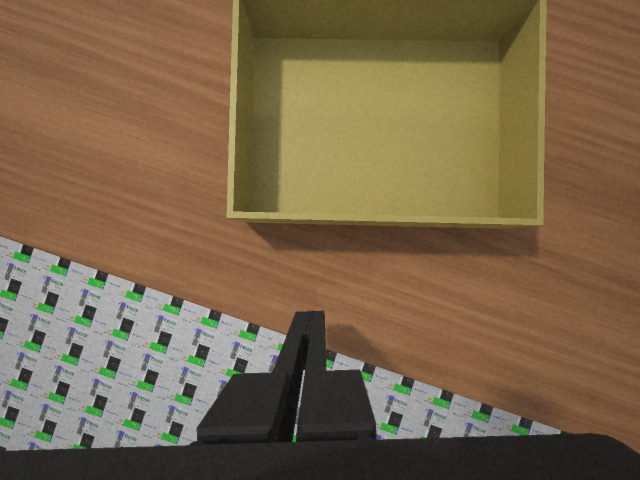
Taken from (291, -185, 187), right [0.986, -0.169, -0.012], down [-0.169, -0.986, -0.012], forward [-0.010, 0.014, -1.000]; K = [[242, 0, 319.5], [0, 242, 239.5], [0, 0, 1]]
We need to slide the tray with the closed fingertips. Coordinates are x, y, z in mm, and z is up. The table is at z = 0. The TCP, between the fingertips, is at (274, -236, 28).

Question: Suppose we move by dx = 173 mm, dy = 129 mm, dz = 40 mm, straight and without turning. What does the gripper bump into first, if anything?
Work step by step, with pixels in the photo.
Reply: Path of the gripper's tip: (310, 324) to (609, 34)
Height above the table: 28 mm to 68 mm
Nothing is in the way.
Answer: Nothing

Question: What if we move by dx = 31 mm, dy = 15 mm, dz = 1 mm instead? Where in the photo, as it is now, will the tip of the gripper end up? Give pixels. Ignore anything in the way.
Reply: (354, 293)

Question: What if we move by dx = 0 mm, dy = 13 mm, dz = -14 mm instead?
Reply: (308, 299)
